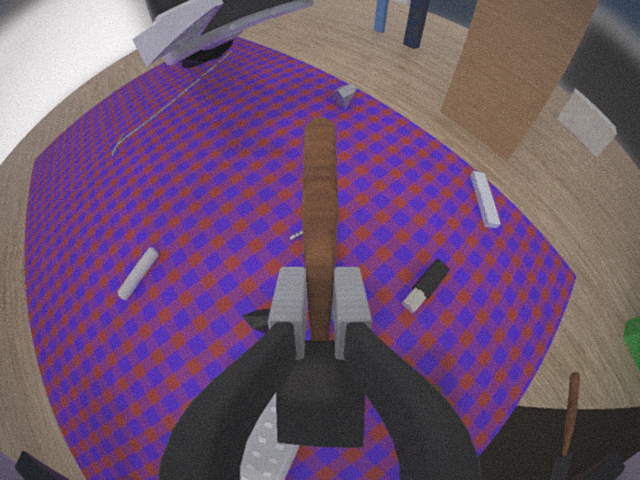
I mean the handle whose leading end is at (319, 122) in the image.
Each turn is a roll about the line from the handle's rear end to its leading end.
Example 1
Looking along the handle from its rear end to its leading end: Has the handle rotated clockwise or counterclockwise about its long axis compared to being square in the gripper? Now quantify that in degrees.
7.5° counterclockwise
